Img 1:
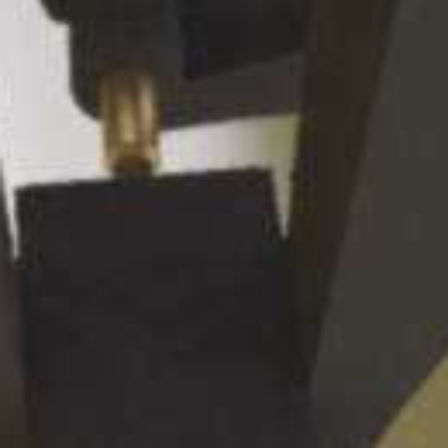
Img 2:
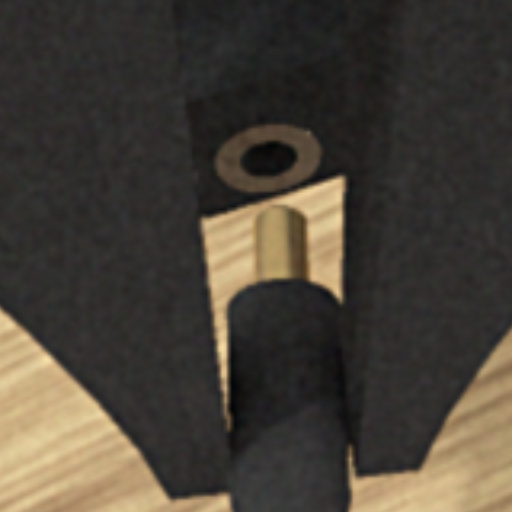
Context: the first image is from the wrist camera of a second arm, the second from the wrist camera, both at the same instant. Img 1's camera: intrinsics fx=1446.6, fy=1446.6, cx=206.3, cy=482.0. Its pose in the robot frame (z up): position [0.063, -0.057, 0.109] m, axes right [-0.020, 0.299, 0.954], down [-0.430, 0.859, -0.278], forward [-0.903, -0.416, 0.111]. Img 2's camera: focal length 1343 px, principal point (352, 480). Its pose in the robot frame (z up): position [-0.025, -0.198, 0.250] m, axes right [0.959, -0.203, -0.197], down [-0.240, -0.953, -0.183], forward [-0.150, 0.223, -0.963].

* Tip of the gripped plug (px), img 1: (132, 168)
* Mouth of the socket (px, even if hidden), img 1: (115, 257)
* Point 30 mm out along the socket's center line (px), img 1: (89, 7)
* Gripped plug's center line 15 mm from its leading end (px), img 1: (124, 56)
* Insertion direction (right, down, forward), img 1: [0.11, 0.90, -0.43]
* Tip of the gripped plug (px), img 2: (280, 216)
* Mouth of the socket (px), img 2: (268, 159)
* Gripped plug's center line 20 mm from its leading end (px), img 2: (286, 390)
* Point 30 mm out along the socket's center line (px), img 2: (311, 409)
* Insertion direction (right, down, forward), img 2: [-0.16, -0.90, 0.40]
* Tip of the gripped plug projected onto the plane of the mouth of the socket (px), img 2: (267, 143)
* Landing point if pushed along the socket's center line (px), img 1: (142, 250)
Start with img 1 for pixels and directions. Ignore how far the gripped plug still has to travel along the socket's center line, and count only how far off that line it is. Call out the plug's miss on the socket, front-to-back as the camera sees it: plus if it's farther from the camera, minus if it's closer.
-1 mm
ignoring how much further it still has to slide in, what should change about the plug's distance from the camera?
make it farther
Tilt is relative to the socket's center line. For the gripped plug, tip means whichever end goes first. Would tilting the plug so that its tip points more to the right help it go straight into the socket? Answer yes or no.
yes
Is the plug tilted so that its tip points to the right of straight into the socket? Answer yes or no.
no
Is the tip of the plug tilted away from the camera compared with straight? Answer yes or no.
no
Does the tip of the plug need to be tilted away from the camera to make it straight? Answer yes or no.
yes
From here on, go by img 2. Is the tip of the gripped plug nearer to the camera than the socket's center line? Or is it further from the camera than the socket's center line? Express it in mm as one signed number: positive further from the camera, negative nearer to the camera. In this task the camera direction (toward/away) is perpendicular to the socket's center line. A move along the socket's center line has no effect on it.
-3
